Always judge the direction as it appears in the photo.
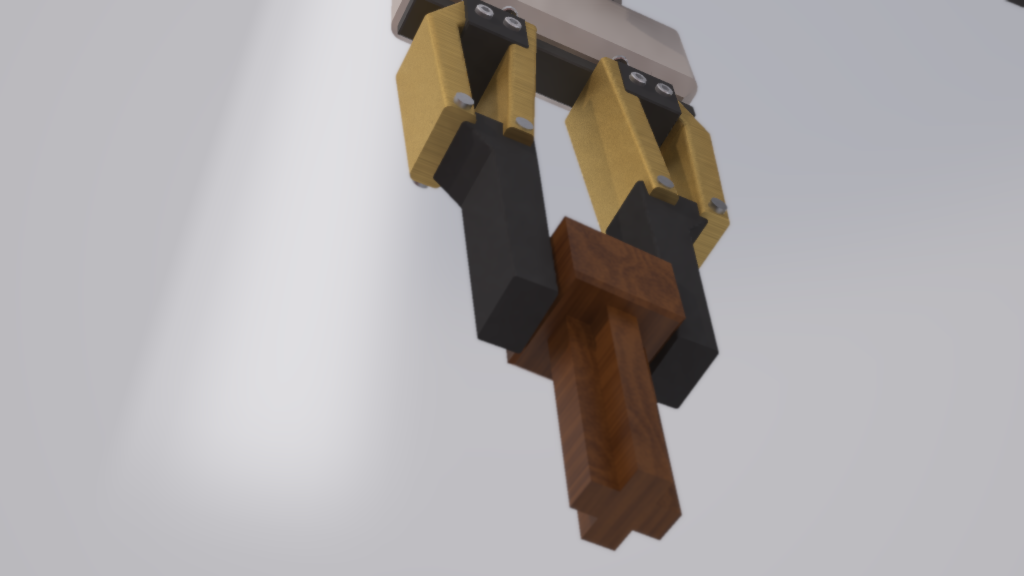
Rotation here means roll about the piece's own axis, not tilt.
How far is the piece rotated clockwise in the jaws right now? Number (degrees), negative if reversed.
3
